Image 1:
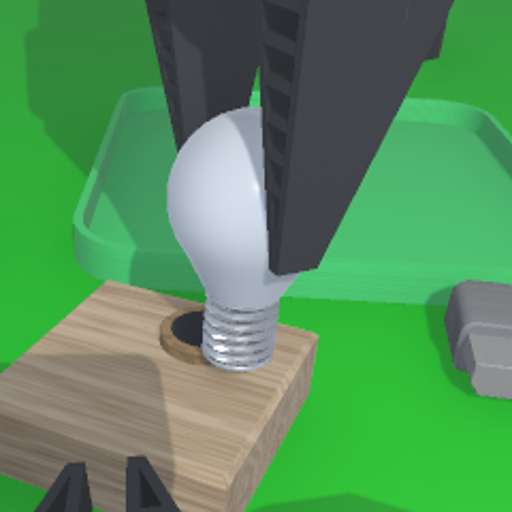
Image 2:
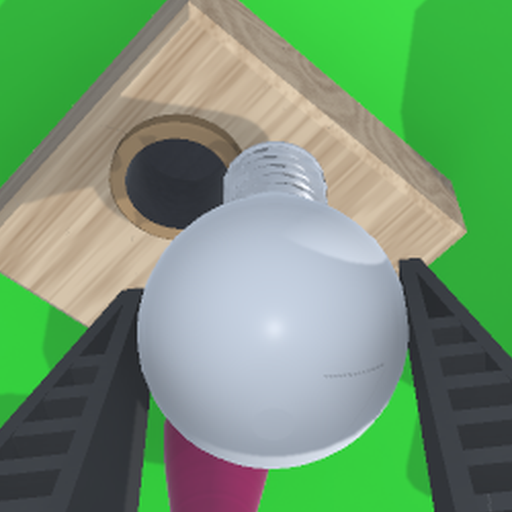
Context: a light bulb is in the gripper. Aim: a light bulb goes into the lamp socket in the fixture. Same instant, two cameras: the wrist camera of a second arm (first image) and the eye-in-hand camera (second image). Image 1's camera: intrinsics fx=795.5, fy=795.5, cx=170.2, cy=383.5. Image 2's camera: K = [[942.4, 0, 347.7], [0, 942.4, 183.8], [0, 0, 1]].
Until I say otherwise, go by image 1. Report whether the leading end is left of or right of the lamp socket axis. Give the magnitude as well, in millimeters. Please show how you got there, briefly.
Leading end at [237, 352], lamp socket at [205, 328]
Gap along the axis ≈ 2.4 mm
Pushed straight in, it lands at [236, 363]
Its miss has a component of 33.2 px right
Scale that way ≈ 5.04 px/mm
Offset = 33.2 / 5.04 = 6.6 mm
Final answer: right, 6.6 mm
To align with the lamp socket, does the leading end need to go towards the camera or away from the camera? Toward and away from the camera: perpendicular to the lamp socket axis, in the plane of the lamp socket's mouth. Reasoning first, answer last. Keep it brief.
Image 1: leading end at [237, 352], lamp socket at [205, 328]
Image 2: leading end at [275, 183], lamp socket at [178, 185]
Let g be the gap along the axis, d the offset away from image 1's camera, and s the offset to the right in image 1
s ≈ 6.6 mm
In image 1 it looks -4.2 mm out along the axis: 0.85 g + 0.52 d - 0.01 s = -4.2
In image 2 it looks 12.8 mm across the axis (right is positive): -0.98 d + 0.18 s = 12.8
Solving: g = 2.4 mm, d = -11.8 mm
Final answer: away
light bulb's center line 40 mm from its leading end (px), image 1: [257, 146]
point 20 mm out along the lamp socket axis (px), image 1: [211, 239]
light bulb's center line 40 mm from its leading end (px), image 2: [274, 385]
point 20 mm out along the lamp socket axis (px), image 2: [162, 268]
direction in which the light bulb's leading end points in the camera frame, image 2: [-0.06, -0.50, 0.86]
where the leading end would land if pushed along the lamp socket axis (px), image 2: [275, 174]
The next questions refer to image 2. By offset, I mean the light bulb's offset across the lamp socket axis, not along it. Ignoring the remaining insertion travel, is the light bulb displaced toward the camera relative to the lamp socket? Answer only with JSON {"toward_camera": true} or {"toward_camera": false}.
{"toward_camera": true}
